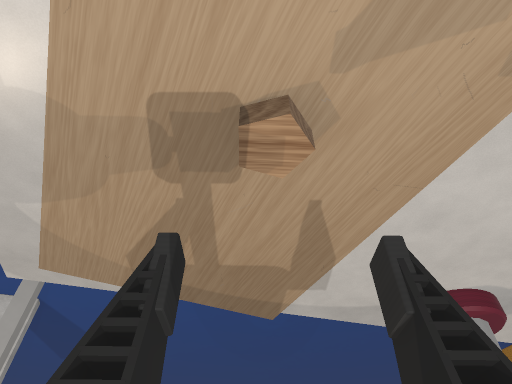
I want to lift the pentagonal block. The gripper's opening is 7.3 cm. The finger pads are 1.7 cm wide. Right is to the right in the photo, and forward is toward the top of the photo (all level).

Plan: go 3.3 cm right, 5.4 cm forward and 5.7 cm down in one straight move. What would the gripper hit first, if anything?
Nothing
